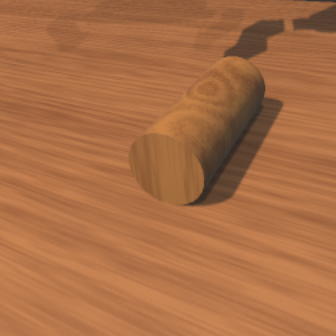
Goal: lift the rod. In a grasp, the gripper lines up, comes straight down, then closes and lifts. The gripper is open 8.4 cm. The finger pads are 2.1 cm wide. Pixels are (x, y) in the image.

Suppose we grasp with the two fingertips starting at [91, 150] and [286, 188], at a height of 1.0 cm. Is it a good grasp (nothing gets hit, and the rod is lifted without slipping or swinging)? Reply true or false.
true
